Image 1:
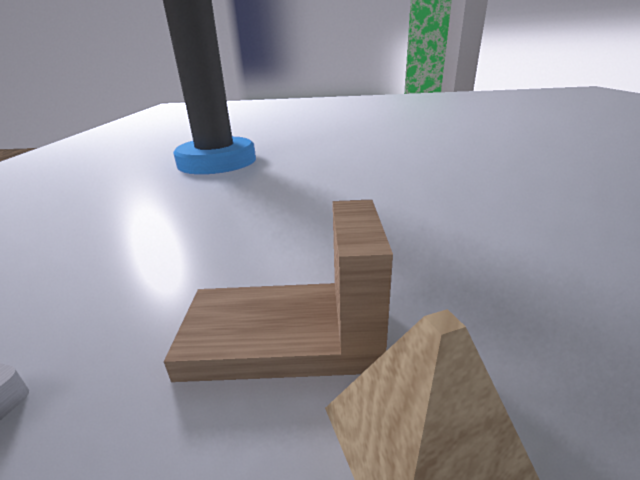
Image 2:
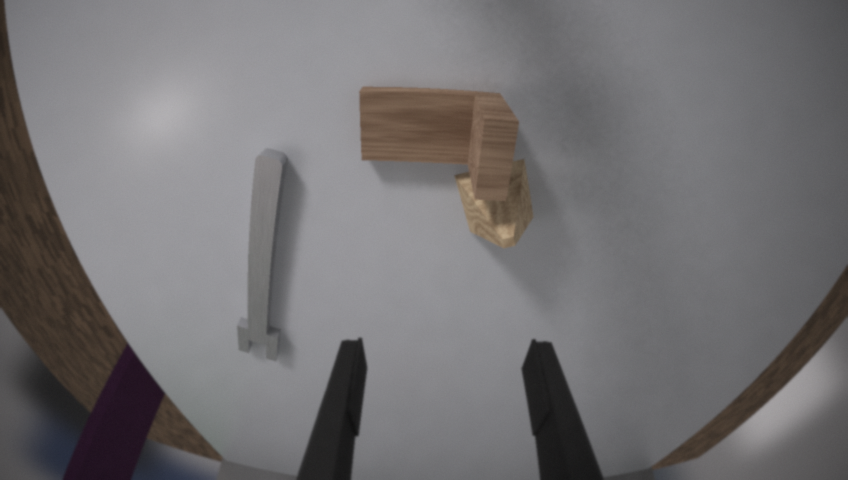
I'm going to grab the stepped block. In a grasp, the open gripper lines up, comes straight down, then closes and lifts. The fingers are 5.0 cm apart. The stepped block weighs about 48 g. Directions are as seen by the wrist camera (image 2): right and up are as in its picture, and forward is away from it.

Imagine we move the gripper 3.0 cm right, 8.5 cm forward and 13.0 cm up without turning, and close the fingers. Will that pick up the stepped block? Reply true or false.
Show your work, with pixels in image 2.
Open fingertips: (444, 70) and (531, 75)
Their height above the table: 1.4 cm
Way in: clear.
Between the pads: nothing. They close 0.7 cm to the side of it.
Answer: false

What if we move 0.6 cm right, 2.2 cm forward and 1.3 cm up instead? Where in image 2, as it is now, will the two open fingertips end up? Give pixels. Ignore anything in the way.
(389, 301) and (527, 302)

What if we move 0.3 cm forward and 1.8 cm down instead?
(368, 402) and (520, 403)

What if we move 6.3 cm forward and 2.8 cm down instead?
(386, 369) and (489, 370)

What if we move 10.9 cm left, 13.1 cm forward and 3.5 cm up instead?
(243, 239) and (309, 241)
